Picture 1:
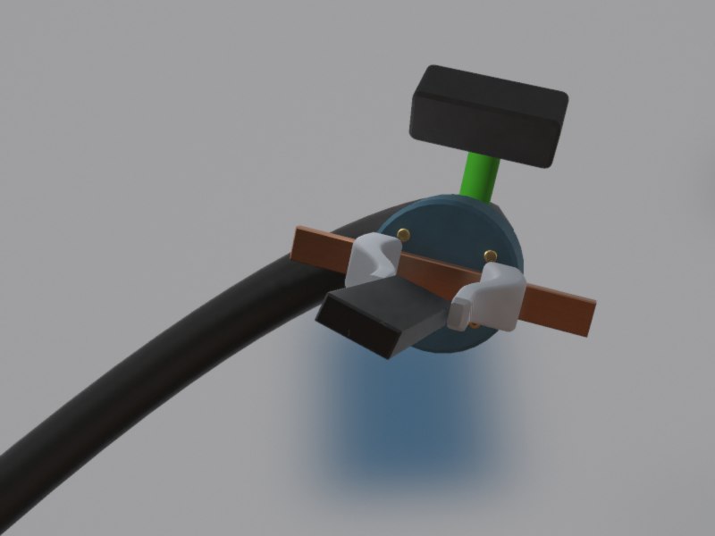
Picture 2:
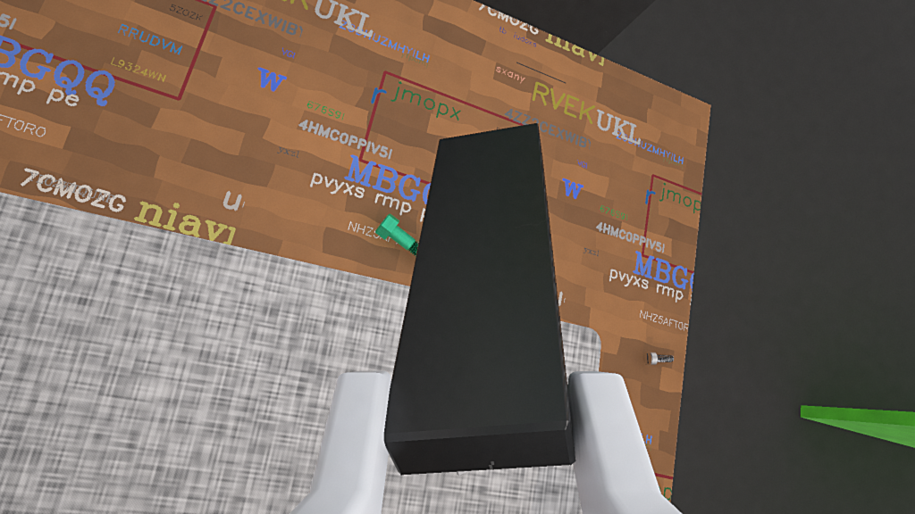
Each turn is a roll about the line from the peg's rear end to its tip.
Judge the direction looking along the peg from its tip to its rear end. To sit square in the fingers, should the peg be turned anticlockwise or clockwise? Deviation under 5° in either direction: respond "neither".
Anticlockwise
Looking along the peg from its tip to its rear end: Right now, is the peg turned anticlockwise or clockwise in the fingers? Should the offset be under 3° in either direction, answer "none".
Clockwise
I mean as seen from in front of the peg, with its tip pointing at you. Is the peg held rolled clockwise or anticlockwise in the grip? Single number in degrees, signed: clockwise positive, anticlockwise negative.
12
